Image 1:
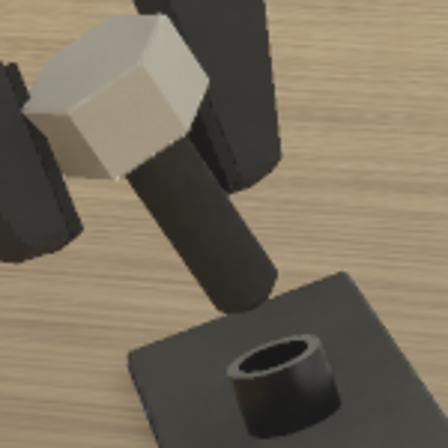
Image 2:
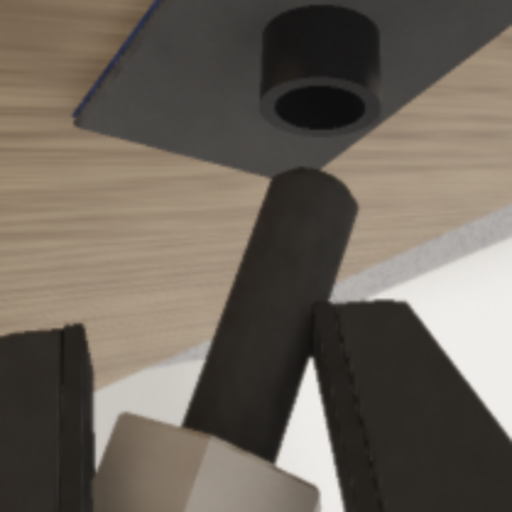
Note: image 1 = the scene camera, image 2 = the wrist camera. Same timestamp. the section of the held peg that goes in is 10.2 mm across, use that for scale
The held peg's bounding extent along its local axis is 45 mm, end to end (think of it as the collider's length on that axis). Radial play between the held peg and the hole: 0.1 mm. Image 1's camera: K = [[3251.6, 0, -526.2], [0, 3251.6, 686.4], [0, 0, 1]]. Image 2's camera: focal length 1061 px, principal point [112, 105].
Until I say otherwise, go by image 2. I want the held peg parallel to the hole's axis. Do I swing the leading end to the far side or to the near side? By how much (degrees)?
3° to the far side
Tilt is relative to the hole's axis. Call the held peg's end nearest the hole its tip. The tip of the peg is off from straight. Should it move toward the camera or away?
away
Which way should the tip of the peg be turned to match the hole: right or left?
Left
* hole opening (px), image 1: [273, 356]
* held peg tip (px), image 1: [252, 297]
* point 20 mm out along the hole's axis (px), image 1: [228, 231]
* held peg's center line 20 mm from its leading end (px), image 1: [181, 194]
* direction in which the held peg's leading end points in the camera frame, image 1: [0.60, 0.69, 0.41]
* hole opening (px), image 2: [319, 108]
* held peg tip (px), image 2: [318, 182]
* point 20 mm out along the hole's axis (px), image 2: [317, 271]
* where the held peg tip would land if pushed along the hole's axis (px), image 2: [319, 108]
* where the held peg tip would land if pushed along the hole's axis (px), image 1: [273, 356]
